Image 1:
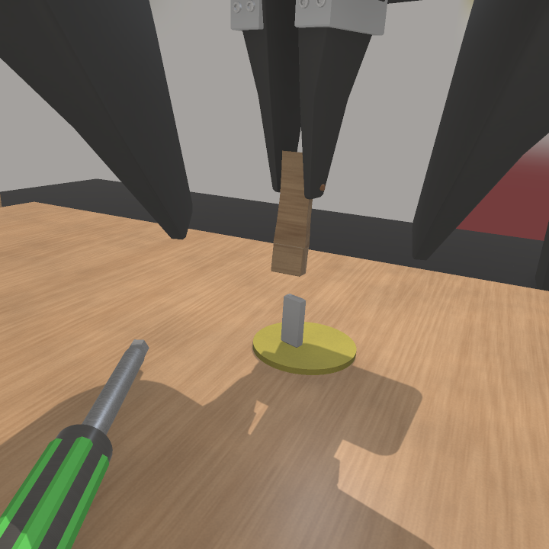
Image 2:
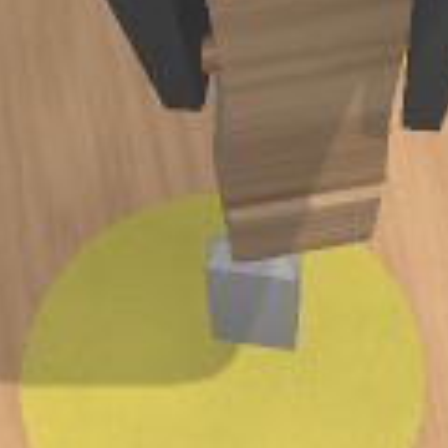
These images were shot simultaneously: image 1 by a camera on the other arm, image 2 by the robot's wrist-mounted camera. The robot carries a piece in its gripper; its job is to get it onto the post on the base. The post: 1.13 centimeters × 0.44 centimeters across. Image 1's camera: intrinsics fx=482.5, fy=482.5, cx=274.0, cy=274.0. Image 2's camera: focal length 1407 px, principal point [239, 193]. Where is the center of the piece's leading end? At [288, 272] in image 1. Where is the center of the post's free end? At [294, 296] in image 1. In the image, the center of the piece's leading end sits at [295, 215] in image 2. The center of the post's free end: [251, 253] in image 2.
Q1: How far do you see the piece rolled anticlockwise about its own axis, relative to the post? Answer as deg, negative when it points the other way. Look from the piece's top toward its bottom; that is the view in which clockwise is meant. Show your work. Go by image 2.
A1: Across its bottom, its midline runs from [225, 227] to [365, 203]
Matched to the post, that would run from [225, 205] to [366, 225]
So it's rolled about 19° anticlockwise
Final answer: 19
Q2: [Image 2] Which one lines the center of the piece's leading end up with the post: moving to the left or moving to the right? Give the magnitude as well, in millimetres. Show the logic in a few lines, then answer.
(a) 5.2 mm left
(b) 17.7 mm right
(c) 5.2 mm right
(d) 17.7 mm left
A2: Bottom at [295, 215], post at [251, 253]
Gap along the axis ≈ 11.7 mm
Pushed straight on, it lands at [295, 257]
Its miss has a component of 43.2 px to the right
Scale that way ≈ 8.25 px/mm
Offset = 43.2 / 8.25 = 5.2 mm
Final answer: a
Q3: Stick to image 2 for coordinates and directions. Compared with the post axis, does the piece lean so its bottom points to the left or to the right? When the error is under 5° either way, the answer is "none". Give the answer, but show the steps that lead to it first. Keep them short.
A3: Bottom at [295, 215]
30 mm back along its center line: [302, 107]
If it were straight, that would be at [296, 79]
The difference has a component of 4.8 px to the right
At about 10.64 px/mm, that's 4.8 / 10.64 = 0.5 mm
Its top leans asin(0.5 / 30) = 1° that way, so its bottom points to the left
Final answer: none
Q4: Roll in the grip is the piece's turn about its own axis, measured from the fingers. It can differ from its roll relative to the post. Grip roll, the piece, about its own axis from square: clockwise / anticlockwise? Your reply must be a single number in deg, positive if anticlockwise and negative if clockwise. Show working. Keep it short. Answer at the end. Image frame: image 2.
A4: Across its bottom, its midline runs from [225, 227] to [365, 203]
Square in the fingers, that would run from [225, 207] to [366, 223]
So it's rolled about 17° anticlockwise
Final answer: 17
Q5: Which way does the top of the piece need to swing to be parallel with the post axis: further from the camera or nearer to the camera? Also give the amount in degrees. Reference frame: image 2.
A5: further, 6°
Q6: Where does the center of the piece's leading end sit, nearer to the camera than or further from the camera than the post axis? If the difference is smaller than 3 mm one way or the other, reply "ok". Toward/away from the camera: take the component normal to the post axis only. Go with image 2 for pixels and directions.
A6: ok
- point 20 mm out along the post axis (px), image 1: [297, 259]
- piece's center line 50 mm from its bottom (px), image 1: [298, 173]
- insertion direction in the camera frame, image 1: [-0.06, 0.94, 0.32]
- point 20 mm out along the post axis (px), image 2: [247, 179]
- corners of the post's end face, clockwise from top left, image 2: [216, 240], [290, 250], [287, 267], [213, 256]
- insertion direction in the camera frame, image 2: [0.03, 0.44, 0.90]
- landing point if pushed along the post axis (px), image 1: [286, 293]
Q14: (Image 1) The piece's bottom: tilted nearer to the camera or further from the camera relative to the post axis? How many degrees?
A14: nearer, 5°
